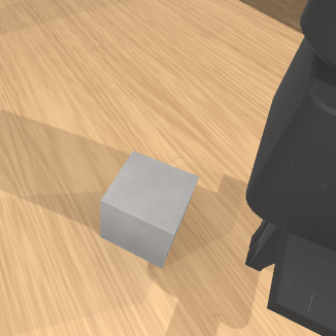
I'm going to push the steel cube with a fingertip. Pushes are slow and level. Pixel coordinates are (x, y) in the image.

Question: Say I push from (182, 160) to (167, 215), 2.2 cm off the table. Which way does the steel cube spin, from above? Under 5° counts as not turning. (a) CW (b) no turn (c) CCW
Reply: a
